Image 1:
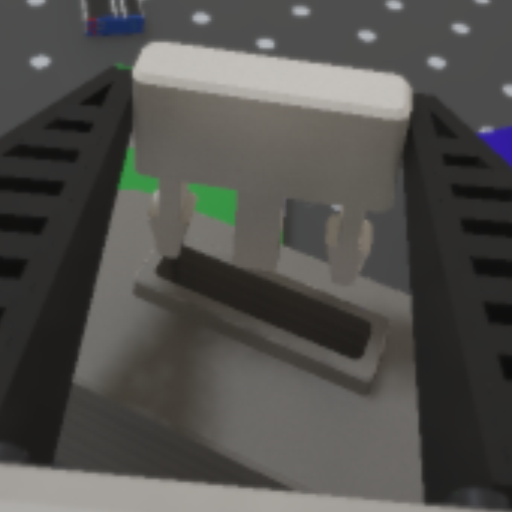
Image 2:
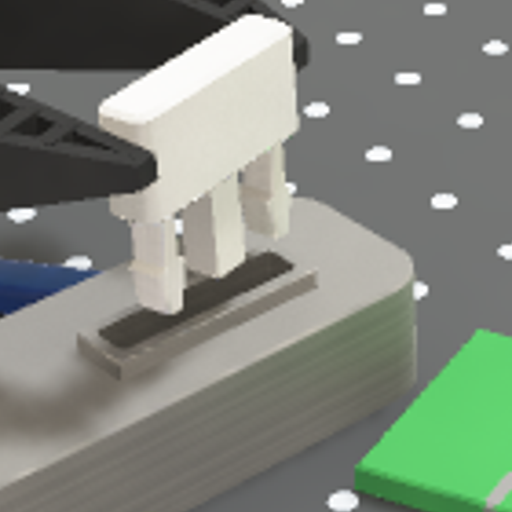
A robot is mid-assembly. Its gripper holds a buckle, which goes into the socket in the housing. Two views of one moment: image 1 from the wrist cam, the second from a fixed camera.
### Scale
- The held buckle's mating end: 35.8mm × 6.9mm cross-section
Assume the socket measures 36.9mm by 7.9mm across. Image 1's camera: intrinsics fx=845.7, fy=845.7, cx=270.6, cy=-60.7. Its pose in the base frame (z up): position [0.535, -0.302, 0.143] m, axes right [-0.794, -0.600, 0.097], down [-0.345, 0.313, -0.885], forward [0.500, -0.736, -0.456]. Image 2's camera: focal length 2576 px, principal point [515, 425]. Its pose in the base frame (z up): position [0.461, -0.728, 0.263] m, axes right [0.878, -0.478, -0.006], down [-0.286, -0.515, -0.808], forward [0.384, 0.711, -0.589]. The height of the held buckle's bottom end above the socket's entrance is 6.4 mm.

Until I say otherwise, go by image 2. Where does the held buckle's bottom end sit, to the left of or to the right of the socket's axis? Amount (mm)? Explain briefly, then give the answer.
Leading end at [216, 266], socket at [198, 298]
Gap along the axis ≈ 6.4 mm
Pushed straight in, it lands at [219, 299]
Its miss has a component of 20.8 px to the right
Scale that way ≈ 6.01 px/mm
Offset = 20.8 / 6.01 = 3.5 mm
So: 3.5 mm right
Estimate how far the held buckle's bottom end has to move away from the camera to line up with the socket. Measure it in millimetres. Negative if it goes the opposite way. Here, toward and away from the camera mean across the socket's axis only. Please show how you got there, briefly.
Image 2: leading end at [216, 266], socket at [198, 298]
Image 1: leading end at [257, 254], socket at [261, 298]
Let g be the gap along the axis, d the offset away from image 2's camera, and s the offset to the right in image 2
s ≈ 3.5 mm
In image 2 it looks 5.1 mm out along the axis: 0.84 g + 0.54 d = 5.1
In image 1 it looks 6.5 mm out along the axis: 0.64 g - 0.48 d + 0.6 s = 6.5
Solving: g = 6.4 mm, d = -0.6 mm
So: 0.6
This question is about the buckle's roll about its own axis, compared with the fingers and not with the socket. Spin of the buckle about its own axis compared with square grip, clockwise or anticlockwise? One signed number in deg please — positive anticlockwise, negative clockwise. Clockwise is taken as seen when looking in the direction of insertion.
-5
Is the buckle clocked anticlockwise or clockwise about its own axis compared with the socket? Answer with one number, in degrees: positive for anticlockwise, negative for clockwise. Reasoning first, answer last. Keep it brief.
Across its leading end, its midline runs from [199, 261] to [232, 272]
Matched to the socket, that would run from [203, 259] to [228, 274]
So it's rolled about 15° anticlockwise
So: 15
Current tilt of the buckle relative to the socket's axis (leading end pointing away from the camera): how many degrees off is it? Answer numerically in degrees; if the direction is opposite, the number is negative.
-2
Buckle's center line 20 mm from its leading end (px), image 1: [264, 163]
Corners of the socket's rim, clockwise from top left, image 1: [174, 240], [375, 323], [360, 363], [151, 273]
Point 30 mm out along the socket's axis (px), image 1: [280, 158]
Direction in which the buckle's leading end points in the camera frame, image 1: [-0.07, 0.87, 0.48]
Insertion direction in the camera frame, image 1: [-0.10, 0.88, 0.46]
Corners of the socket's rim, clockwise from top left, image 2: [93, 331], [269, 249], [298, 267], [122, 351]
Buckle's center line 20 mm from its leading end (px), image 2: [205, 159]
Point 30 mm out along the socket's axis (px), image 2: [183, 142]
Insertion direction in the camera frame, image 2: [0.01, 0.81, 0.59]
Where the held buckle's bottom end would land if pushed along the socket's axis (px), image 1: [253, 281]
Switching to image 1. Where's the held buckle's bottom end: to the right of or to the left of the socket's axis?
Left
